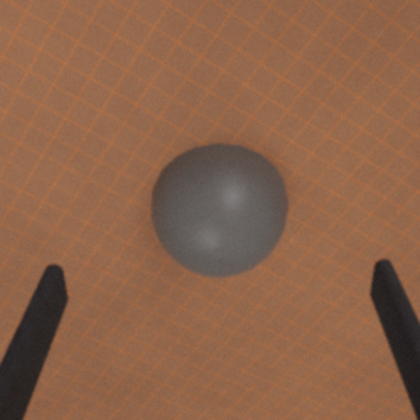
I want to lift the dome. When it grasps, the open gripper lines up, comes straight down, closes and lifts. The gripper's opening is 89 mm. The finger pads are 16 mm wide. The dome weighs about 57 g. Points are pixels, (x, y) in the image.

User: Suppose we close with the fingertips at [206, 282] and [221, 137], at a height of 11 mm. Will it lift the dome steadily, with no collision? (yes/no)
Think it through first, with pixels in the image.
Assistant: Way in: clear.
The fingers overlap it by 25 mm from their tips.
Width at the pads: 65 mm
Once gripped, the pads press on it about 20° from head-on.
Weight: about 57 g
Center of mass: [219, 220], 4 mm horizontally from the middle of where it's gripped
The pads can hold that.
Answer: yes
